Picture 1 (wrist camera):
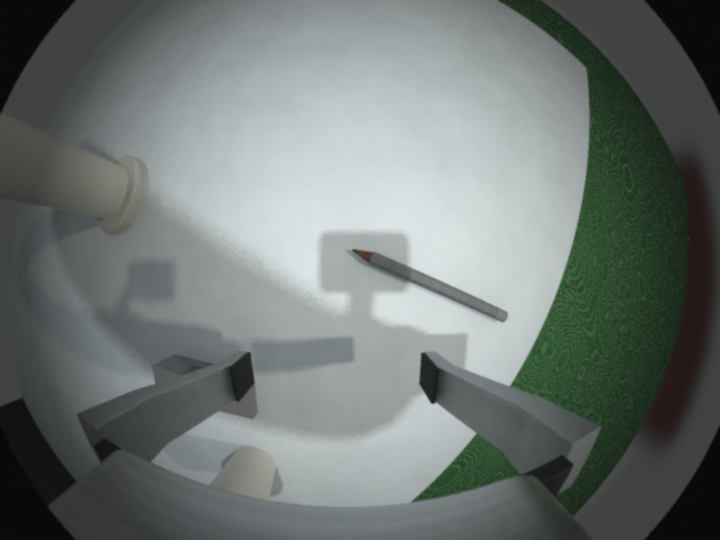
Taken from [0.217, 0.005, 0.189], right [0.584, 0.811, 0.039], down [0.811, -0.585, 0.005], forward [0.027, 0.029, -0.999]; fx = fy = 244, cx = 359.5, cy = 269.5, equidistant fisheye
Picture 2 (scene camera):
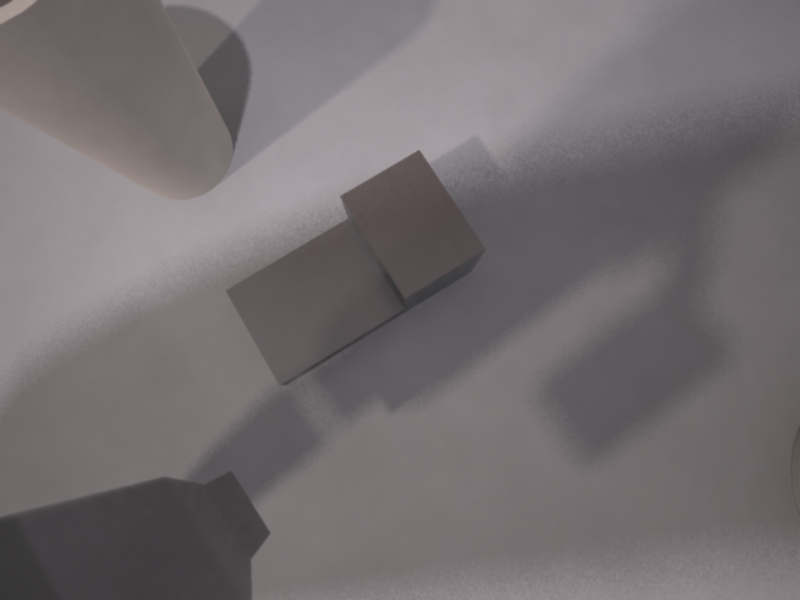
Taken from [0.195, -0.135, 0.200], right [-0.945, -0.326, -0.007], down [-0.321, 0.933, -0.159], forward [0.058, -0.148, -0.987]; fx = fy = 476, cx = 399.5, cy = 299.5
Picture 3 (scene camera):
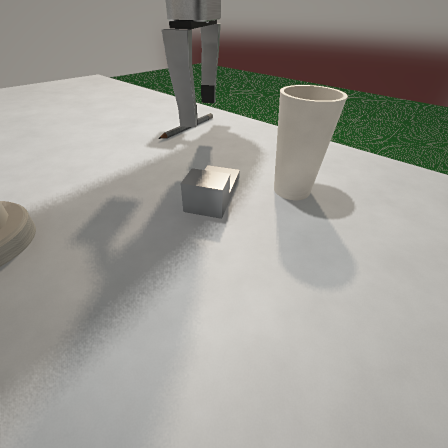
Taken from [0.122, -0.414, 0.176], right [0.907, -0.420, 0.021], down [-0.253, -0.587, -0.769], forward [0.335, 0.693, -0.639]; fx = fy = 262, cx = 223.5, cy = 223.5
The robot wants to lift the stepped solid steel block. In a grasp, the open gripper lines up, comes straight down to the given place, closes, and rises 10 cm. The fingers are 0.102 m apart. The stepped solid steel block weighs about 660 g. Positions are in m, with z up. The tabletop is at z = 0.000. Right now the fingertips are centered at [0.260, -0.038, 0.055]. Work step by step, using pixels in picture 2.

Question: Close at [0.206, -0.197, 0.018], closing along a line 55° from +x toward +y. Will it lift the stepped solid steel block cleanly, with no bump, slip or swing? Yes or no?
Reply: Open fingertips: [322, 292] and [529, 149]
Their height above the table: 0.018 m
Way in: clear.
The fingers overlap it by 0.019 m from their tips.
Width at the pads: 0.033 m
Once gripped, the pads press on it head-on.
Weight: about 660 g
Center of mass: [376, 261], 0.017 m horizontally from the middle of where it's gripped
The pads can hold that.
Answer: Yes
